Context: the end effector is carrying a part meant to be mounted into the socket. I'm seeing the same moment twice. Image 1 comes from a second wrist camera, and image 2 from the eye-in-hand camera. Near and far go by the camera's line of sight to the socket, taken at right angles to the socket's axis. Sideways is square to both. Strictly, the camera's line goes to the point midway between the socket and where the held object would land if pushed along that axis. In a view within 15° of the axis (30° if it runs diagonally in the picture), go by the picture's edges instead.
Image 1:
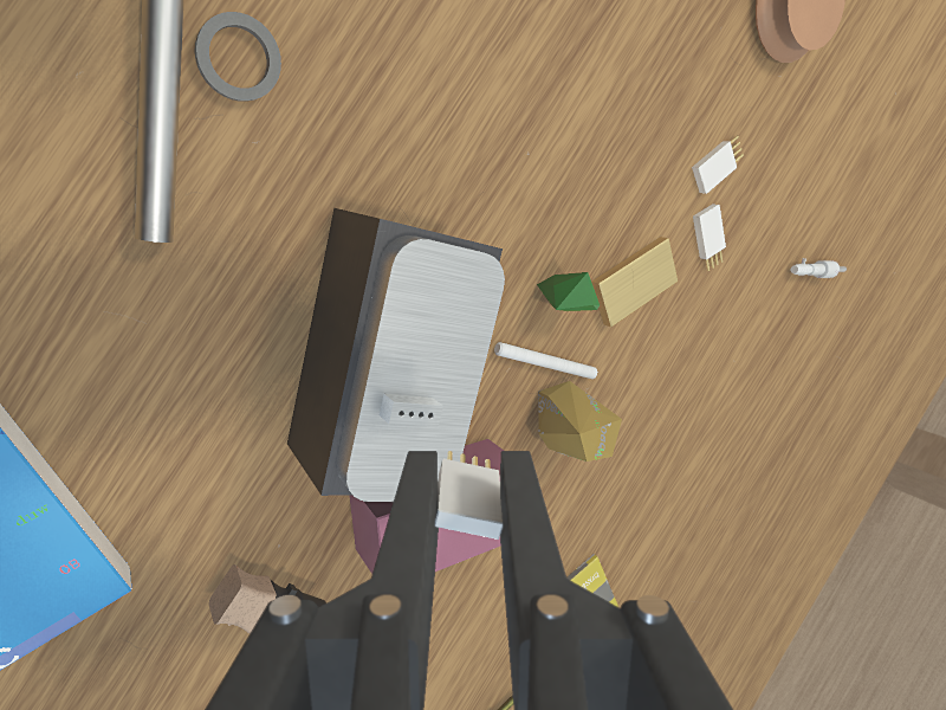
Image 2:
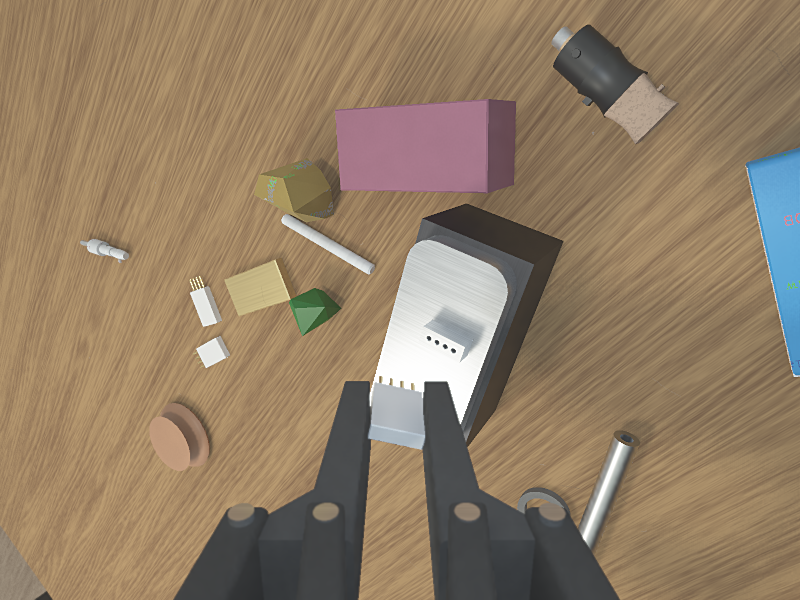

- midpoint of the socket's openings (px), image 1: [416, 414]
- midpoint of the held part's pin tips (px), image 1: [468, 457]
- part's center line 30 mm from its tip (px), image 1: [468, 518]
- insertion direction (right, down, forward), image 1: [-0.50, -0.26, 0.83]
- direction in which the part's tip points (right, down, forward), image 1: [0.00, -0.31, 0.95]
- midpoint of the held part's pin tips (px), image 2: [396, 380]
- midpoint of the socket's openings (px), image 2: [441, 344]
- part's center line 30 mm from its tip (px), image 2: [396, 432]
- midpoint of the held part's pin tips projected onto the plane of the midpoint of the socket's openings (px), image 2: [441, 344]
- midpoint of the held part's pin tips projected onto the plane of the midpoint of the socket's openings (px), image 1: [416, 414]

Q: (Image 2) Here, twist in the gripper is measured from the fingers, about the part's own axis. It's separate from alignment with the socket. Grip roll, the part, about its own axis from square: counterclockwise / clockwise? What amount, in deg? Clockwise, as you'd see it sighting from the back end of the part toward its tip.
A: clockwise, 13.4 deg

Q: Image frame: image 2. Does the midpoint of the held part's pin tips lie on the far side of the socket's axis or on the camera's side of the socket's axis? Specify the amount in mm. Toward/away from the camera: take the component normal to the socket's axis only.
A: 0.0 mm

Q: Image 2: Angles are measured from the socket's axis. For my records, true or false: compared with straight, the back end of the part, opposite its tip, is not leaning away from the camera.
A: True

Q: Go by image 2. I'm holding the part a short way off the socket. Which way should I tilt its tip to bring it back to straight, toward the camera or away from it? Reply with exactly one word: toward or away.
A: toward

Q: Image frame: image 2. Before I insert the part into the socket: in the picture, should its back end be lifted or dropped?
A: Lifted
